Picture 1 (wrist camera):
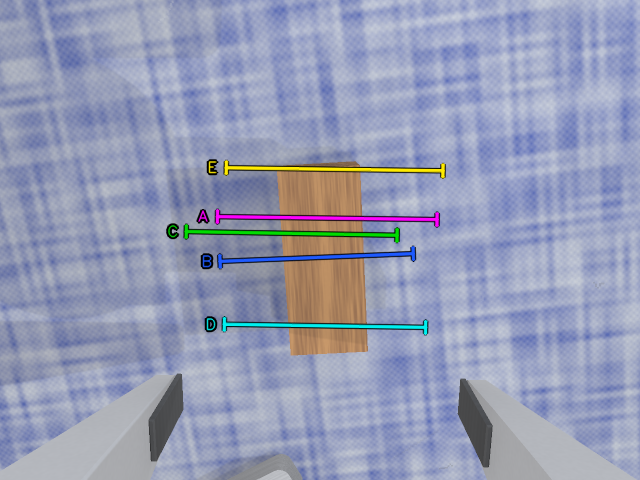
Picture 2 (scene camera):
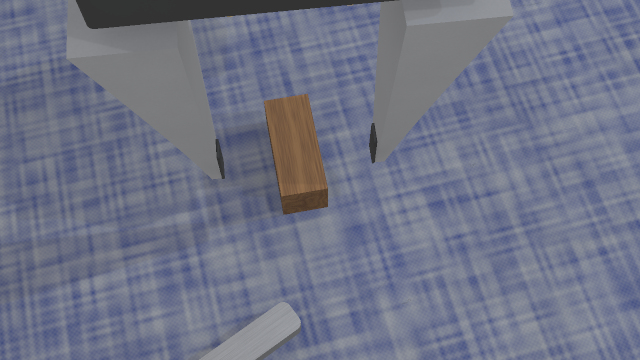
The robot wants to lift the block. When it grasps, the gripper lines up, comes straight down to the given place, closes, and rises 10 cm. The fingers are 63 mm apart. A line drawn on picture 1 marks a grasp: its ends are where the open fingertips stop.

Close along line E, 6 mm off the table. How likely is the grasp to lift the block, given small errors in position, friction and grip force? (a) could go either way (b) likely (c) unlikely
b
